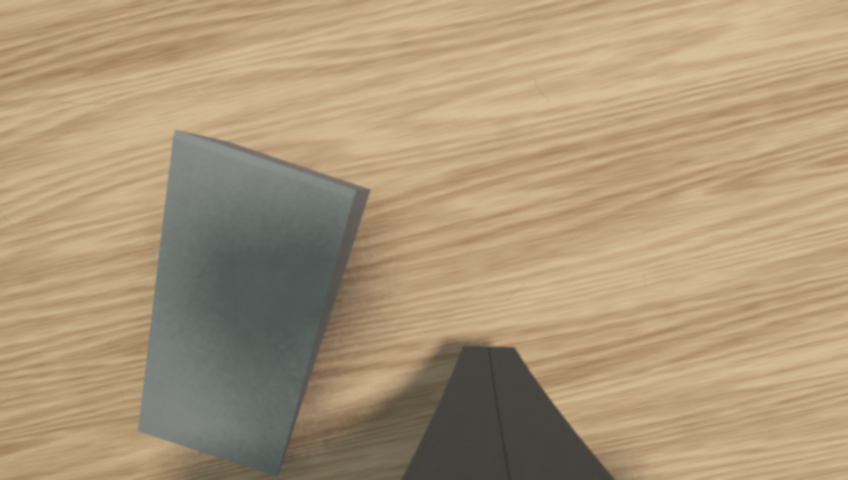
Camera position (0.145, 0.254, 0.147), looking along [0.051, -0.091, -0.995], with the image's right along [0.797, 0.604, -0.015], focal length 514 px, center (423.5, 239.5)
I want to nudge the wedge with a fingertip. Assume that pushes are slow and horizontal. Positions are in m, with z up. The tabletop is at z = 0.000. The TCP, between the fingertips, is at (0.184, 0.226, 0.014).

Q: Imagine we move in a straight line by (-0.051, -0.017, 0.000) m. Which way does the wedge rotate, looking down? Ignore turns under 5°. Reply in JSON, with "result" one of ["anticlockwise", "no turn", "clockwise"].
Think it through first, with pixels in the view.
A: The push goes from (486, 361) to (294, 296).
In the view, it goes mostly left.
The center of mass is at (254, 278). Projected to the push's height, it's at (249, 281).
The push's line passes through the center of mass.
Pushing left, through the center of mass, slides it with almost no turn.
Answer: {"result": "no turn"}
